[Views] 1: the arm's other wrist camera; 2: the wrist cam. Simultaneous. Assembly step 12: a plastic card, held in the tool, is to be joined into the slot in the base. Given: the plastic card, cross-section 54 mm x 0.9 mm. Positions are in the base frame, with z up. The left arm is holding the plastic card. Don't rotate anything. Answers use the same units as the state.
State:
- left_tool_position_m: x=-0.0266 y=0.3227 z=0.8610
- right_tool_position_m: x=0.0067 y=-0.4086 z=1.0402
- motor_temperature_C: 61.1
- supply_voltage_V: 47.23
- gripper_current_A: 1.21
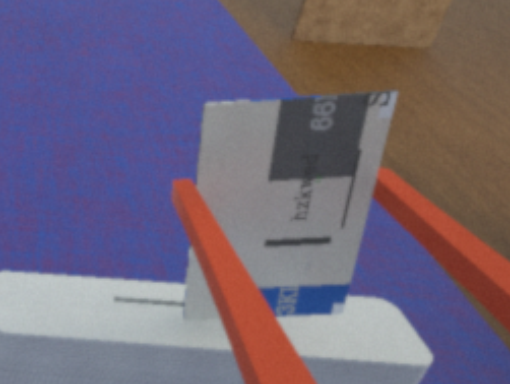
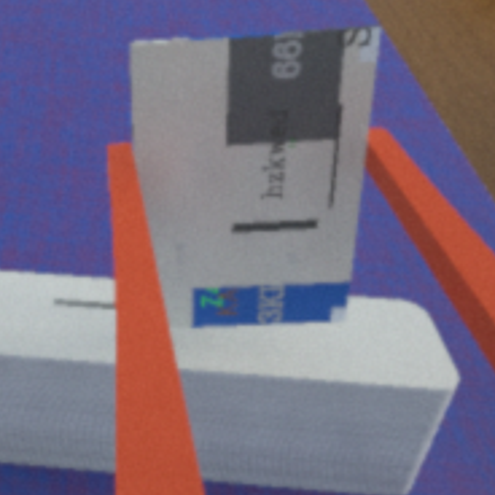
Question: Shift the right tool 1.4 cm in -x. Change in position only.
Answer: x=-0.0140 y=0.0000 z=0.0000
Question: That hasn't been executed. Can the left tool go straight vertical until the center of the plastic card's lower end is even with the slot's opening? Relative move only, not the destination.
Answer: x=0.0000 y=0.0000 z=-0.0034
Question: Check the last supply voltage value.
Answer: 47.23 V
